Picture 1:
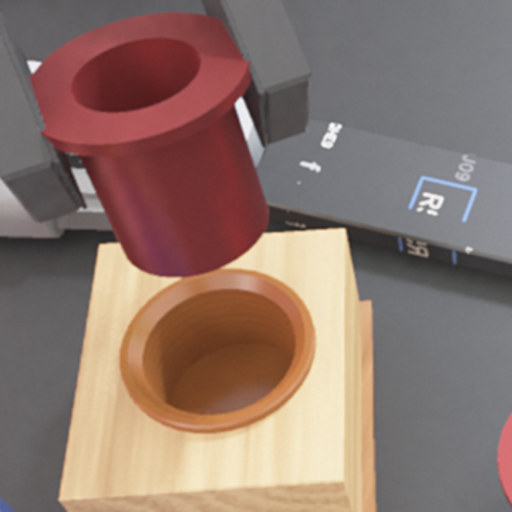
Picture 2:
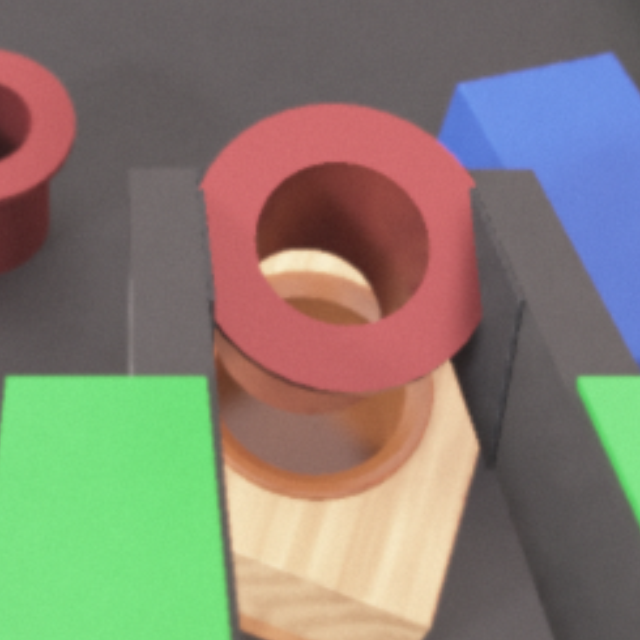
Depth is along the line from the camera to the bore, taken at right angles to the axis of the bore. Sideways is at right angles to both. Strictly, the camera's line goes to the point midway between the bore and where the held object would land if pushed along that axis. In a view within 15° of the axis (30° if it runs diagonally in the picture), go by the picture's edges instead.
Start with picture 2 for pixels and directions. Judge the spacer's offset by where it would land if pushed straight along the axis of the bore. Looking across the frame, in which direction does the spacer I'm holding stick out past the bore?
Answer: To the left.
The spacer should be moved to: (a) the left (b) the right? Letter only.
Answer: b
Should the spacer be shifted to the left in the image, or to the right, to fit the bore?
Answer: It should be shifted to the right.
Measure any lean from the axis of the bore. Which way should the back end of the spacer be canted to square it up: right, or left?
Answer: It should be canted left.
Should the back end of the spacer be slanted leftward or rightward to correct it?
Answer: It should be slanted leftward.
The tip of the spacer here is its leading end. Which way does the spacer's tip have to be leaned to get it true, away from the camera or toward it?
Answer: Toward
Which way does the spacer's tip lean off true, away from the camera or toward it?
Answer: Away
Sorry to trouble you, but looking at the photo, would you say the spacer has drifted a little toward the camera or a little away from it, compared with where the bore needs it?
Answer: toward
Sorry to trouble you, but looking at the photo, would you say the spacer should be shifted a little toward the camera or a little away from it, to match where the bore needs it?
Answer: away
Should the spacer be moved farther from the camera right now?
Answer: Yes
